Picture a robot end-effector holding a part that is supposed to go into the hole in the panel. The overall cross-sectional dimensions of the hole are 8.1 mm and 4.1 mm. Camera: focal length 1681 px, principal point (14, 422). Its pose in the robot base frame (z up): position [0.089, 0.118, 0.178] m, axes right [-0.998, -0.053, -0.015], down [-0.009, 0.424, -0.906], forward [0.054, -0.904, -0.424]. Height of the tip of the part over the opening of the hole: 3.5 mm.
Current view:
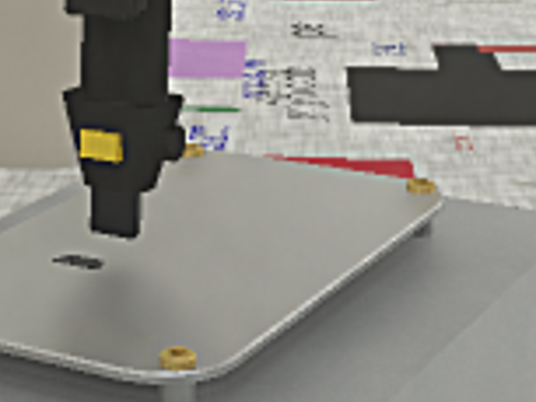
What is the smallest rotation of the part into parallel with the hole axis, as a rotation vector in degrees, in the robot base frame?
[-3, 2, 0]
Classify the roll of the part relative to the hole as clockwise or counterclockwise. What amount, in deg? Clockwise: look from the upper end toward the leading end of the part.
Unclear from this view: somewhere between 11° clockwise and 20° counterclockwise. A closer look or another angle would help.
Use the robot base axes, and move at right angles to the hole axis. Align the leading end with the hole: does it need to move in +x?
yes
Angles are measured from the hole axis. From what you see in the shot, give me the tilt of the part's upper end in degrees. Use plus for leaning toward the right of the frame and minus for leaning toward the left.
2°
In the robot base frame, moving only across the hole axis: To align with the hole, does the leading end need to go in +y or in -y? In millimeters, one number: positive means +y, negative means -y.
3.1
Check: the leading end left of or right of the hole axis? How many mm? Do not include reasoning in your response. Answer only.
right, 5.5 mm
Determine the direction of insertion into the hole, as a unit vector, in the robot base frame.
[0.00, 0.00, -1.00]
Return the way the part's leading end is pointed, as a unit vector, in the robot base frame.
[0.03, 0.05, -1.00]
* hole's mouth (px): (80, 261)
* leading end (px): (117, 232)
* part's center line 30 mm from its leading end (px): (125, 30)
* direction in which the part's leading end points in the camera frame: [-0.01, 0.92, 0.38]
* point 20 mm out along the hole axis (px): (81, 130)
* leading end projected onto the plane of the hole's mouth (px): (117, 254)
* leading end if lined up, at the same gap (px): (80, 239)
